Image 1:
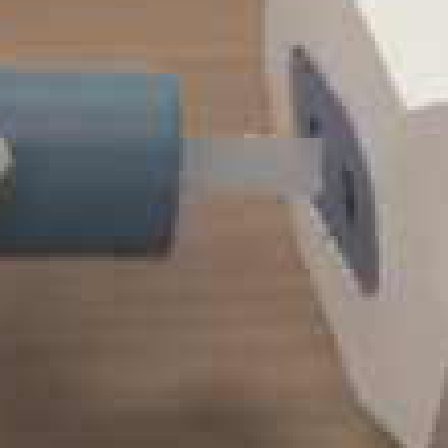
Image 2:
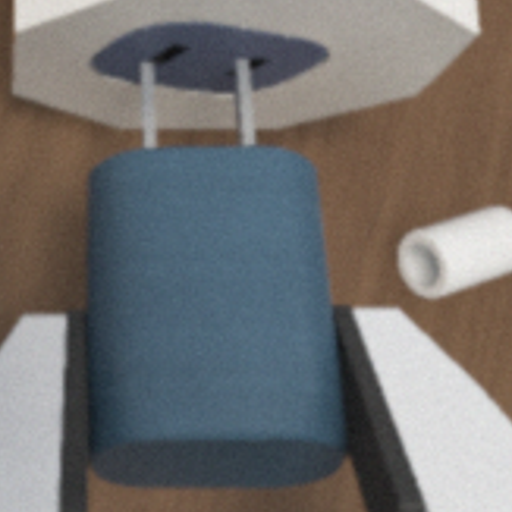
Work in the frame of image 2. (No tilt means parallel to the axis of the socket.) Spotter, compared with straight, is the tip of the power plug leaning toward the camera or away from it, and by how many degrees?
Away from the camera, 14°
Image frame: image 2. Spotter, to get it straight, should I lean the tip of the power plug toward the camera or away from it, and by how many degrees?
Toward the camera, 14°
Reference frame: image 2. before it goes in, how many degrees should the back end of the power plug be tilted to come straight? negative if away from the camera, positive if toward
-14°
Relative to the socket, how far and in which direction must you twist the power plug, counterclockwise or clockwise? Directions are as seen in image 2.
Twist it 28° clockwise.
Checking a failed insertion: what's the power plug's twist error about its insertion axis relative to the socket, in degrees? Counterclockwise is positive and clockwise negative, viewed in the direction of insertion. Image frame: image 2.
28°
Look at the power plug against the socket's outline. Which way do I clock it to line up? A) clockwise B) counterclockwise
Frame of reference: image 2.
A
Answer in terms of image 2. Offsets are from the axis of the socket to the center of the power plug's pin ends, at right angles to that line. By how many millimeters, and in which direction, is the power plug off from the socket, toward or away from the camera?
1.1 mm toward the camera
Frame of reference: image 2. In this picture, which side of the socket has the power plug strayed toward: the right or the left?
It has strayed toward the left.
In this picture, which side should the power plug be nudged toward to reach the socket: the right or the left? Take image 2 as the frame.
It should be nudged toward the right.
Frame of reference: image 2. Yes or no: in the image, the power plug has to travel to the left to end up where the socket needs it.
No
